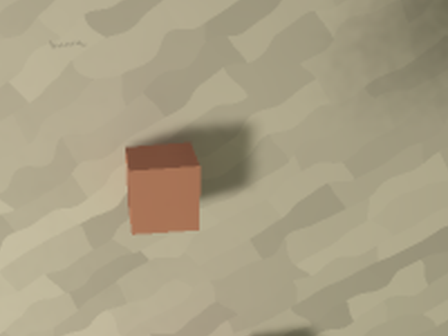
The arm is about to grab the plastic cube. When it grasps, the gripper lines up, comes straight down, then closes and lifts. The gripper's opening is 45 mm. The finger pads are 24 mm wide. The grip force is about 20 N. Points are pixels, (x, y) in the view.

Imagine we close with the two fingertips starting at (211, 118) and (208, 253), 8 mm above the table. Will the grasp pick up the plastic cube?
Yes
